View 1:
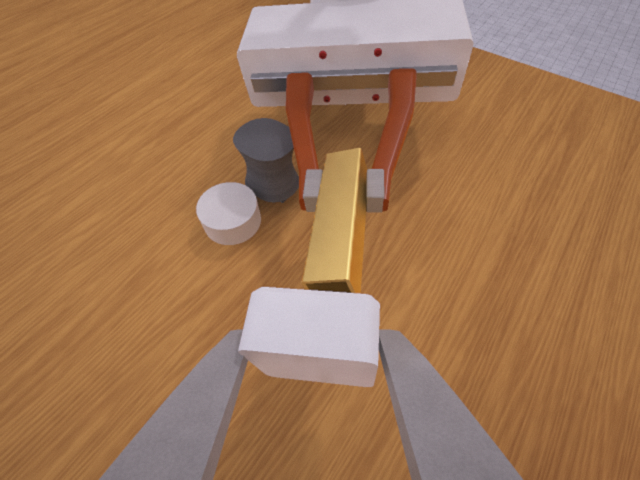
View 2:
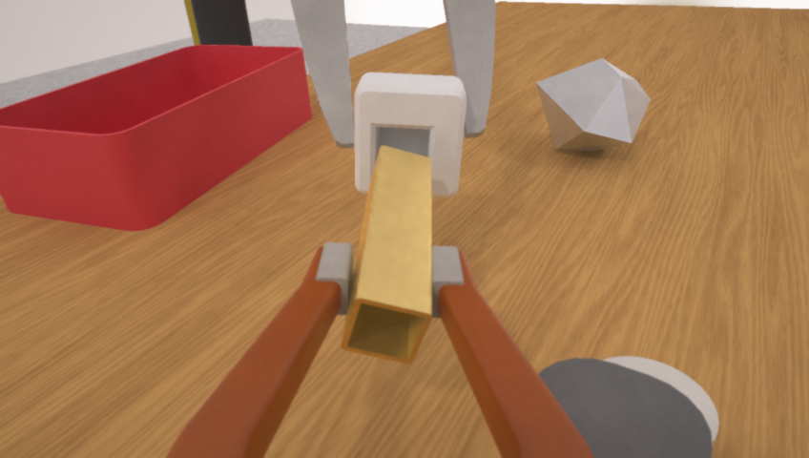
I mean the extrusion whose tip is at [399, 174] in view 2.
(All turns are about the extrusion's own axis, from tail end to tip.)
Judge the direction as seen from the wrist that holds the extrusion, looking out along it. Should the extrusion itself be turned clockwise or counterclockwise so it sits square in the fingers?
Counterclockwise

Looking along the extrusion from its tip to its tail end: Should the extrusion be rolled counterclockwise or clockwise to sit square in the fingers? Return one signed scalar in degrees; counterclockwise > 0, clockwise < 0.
-13

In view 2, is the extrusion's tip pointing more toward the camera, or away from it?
Away

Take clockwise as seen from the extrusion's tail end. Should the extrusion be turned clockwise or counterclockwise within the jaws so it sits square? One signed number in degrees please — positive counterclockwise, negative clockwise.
13

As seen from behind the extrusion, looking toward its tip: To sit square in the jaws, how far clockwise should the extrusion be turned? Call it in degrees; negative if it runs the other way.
-13

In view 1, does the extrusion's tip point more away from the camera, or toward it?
Toward
